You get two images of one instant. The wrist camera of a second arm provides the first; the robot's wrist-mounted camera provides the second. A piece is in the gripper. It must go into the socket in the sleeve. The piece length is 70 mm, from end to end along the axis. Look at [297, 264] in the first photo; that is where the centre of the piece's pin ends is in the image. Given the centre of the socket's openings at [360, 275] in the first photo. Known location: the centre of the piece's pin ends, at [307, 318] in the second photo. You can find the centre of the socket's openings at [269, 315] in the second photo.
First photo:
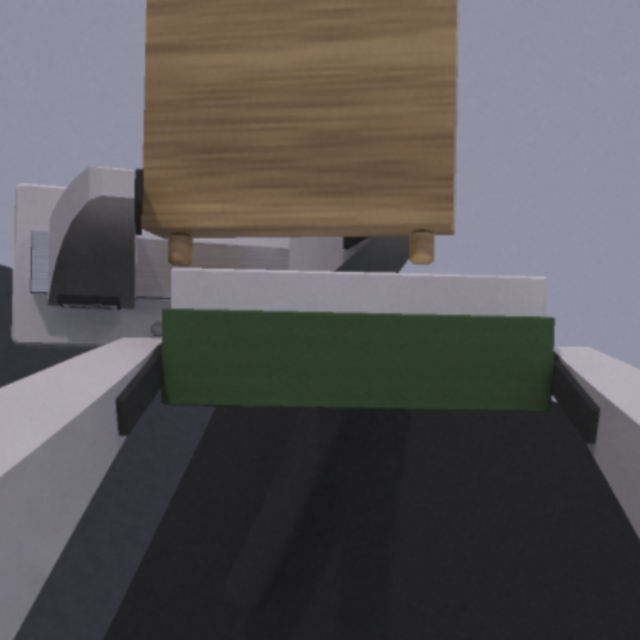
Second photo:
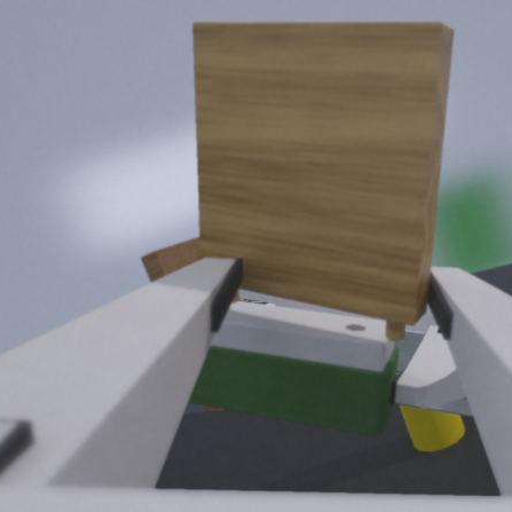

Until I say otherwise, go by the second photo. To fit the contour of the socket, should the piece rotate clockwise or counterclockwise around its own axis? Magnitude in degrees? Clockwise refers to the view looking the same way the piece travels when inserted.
10.4 degrees counterclockwise
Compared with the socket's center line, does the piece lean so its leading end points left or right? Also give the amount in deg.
1.4 degrees right
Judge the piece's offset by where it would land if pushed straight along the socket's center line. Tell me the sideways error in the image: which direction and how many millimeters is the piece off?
Right, 10 mm
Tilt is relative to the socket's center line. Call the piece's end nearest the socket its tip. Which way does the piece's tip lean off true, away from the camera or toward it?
Away
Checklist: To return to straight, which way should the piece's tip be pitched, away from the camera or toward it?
The tip should be pitched 4.5° toward the camera.
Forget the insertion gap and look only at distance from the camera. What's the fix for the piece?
Move it away from the camera.
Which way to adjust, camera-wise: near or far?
Far.
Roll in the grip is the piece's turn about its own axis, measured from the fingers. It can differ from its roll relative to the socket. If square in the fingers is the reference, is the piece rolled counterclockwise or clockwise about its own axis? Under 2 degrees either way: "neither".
Clockwise
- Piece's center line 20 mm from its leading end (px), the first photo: [299, 161]
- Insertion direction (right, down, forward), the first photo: [-0.02, 1.00, 0.07]
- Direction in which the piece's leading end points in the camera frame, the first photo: [-0.02, 1.00, -0.02]
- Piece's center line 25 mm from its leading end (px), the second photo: [310, 224]
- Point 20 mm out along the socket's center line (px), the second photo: [272, 243]
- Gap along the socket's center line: 2 mm
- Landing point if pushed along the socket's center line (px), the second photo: [307, 326]
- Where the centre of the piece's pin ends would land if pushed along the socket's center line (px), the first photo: [297, 274]
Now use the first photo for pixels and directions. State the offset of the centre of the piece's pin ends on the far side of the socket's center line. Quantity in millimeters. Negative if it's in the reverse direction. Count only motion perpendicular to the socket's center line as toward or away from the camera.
+5
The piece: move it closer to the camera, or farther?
Closer
